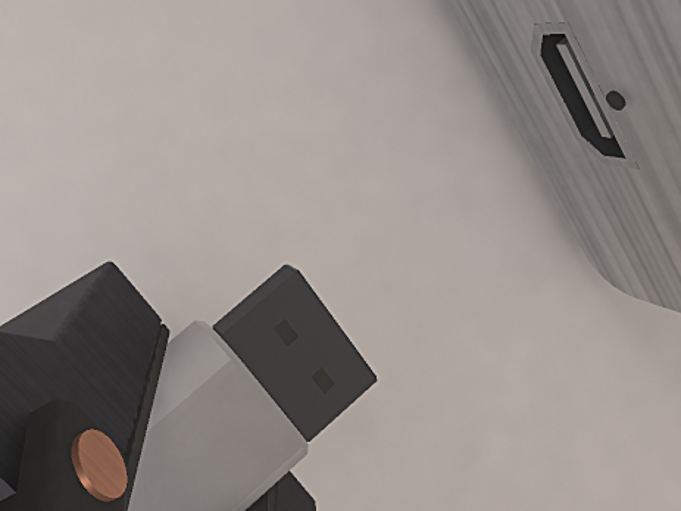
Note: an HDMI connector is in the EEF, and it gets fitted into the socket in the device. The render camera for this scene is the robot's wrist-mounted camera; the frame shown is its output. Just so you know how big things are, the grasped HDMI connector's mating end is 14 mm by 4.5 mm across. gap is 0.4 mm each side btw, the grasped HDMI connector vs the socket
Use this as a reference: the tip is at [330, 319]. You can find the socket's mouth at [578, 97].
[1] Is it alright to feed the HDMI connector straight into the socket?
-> Yes. It's lined up and straight, so guide it straight in.

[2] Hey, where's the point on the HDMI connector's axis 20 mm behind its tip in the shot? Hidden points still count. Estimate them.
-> [162, 465]

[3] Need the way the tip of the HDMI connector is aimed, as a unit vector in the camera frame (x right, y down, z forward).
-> [0.75, -0.64, 0.17]

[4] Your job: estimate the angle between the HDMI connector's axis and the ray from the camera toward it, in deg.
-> 80.9°

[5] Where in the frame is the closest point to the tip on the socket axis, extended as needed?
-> [328, 317]

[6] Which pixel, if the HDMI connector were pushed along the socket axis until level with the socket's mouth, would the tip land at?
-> [581, 98]
